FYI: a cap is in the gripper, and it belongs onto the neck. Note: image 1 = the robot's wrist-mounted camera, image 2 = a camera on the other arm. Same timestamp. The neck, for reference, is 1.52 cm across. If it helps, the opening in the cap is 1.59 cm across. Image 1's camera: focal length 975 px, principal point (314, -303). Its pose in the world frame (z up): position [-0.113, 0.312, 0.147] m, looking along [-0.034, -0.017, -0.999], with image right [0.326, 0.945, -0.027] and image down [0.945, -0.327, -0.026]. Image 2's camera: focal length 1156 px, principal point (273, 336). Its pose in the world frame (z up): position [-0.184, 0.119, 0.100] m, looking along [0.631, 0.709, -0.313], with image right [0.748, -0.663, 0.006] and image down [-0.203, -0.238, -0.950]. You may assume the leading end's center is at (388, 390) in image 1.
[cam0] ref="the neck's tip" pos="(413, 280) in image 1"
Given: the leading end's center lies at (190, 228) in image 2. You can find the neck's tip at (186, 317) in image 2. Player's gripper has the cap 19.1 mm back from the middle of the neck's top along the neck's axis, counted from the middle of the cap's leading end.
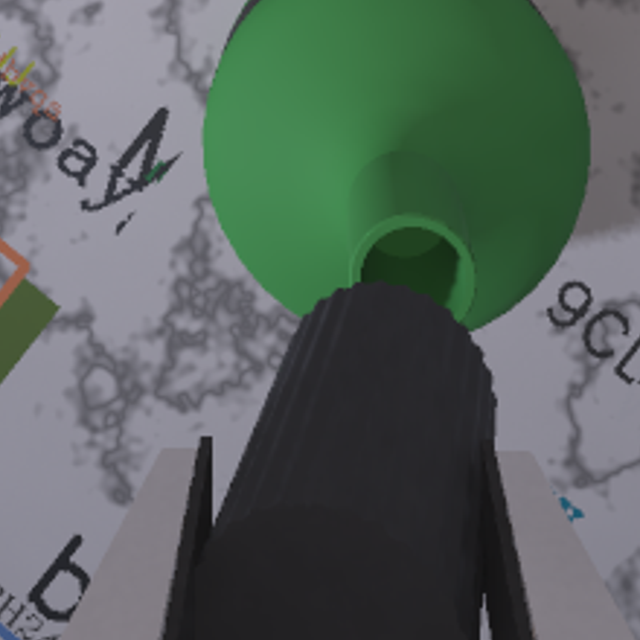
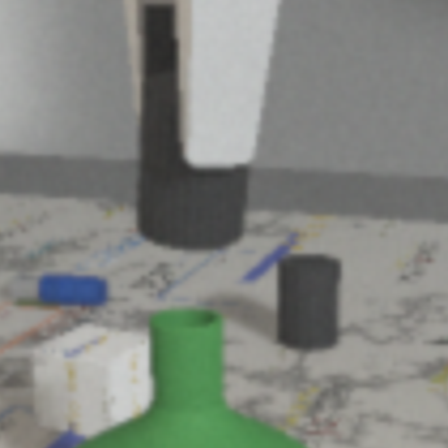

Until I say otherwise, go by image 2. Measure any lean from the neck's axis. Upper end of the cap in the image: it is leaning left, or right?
right
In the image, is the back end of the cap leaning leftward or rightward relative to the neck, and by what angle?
Rightward, 4°
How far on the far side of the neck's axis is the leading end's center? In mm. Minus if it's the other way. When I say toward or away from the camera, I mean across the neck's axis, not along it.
-3.7
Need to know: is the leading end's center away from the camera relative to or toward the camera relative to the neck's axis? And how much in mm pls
toward, 3.7 mm
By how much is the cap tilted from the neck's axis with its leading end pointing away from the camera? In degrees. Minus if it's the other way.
11
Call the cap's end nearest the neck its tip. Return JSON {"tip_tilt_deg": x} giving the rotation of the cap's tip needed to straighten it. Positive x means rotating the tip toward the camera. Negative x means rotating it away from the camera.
{"tip_tilt_deg": 11}
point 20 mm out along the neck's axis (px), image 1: (428, 398)
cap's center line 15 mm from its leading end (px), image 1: (359, 510)
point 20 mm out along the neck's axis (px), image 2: (184, 220)
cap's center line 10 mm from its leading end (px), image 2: (193, 180)
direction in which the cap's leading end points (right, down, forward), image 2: [-0.09, 0.87, 0.49]
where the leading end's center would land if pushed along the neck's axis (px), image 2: (191, 323)
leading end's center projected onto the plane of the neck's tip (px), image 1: (380, 279)
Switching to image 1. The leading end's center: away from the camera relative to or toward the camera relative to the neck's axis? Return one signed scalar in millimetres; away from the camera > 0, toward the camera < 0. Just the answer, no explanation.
-0.5
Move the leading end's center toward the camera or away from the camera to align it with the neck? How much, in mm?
away, 0.5 mm
